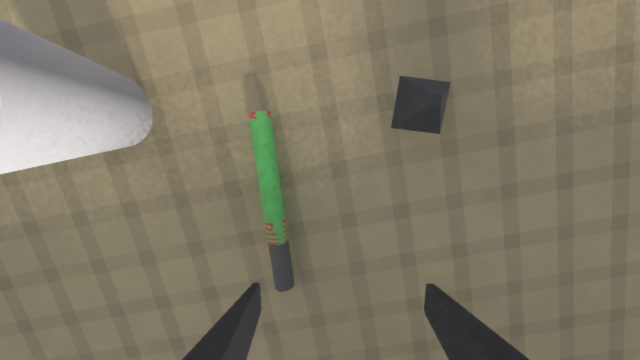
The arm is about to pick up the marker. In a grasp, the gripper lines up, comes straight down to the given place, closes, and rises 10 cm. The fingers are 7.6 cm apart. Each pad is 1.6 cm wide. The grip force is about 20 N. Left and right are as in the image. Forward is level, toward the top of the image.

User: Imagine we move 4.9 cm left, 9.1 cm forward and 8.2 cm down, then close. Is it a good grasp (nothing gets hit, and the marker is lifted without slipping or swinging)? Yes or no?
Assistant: Yes

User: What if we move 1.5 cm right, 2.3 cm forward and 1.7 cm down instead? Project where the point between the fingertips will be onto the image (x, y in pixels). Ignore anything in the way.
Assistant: (369, 234)

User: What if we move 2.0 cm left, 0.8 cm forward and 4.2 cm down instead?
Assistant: (305, 241)

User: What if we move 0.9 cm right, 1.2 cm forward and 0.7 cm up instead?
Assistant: (366, 280)

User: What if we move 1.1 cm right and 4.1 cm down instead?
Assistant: (354, 253)
